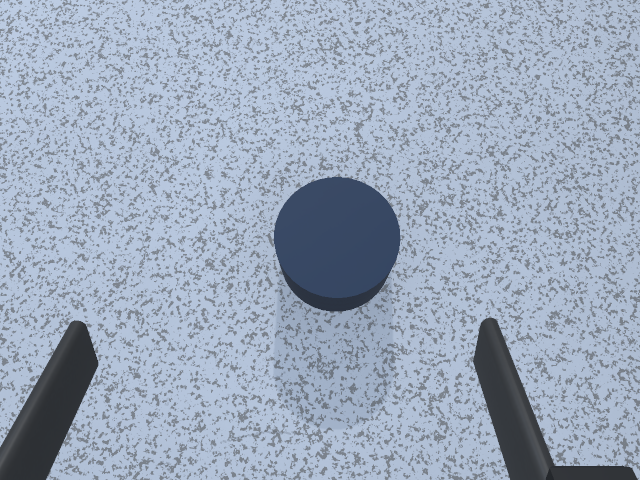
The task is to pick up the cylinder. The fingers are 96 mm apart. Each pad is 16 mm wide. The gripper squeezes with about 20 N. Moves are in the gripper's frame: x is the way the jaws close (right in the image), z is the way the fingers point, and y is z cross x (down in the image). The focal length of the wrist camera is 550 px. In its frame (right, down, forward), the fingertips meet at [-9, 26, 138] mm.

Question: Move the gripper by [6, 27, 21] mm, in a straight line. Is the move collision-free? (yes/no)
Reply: yes

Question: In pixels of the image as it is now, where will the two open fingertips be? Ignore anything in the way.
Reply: [156, 360] and [467, 358]

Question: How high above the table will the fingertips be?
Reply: 33 mm

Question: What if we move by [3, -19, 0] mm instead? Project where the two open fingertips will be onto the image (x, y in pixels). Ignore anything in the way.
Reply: [88, 284] and [502, 282]

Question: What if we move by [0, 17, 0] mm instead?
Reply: [108, 390] and [467, 388]

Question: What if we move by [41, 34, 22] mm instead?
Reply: [270, 372] and [573, 370]

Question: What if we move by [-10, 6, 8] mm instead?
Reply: [71, 341] and [429, 338]

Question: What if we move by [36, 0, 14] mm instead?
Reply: [243, 307] and [598, 305]
